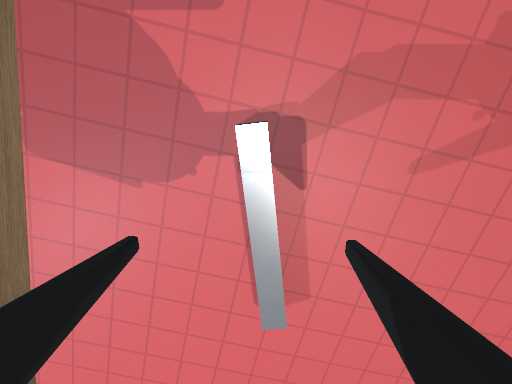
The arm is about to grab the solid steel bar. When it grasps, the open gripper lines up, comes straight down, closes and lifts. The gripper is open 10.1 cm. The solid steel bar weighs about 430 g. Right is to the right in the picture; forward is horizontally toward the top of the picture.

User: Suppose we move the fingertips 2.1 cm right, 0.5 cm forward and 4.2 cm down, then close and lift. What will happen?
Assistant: It's held firmly, and lifts cleanly.

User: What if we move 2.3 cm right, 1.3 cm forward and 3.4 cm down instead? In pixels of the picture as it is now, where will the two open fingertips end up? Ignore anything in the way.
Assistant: [200, 195] and [369, 197]

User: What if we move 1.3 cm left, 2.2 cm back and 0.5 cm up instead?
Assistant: [115, 287] and [318, 291]

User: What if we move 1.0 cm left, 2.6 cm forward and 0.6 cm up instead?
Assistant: [101, 196] and [332, 200]

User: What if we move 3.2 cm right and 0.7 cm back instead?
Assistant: [203, 256] and [409, 260]
